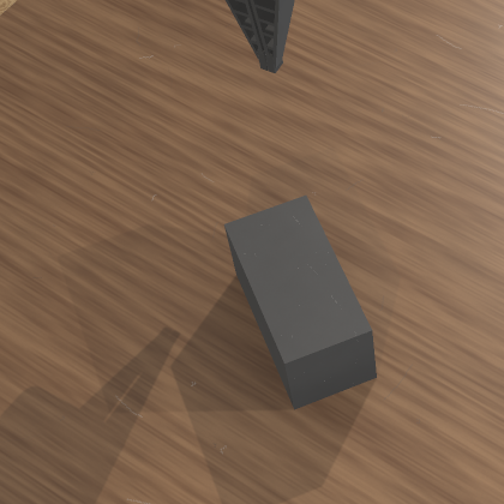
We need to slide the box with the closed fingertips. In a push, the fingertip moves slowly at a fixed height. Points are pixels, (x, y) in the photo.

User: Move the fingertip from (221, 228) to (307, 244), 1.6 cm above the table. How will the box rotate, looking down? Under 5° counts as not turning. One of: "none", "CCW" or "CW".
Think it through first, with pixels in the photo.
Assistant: In the photo, it goes mostly right.
The center of mass is at (300, 300). Projected to the push's height, it's at (302, 310).
The push's line passes above the center of mass.
Pushing right, above the center of mass, turns it clockwise.
Answer: CW
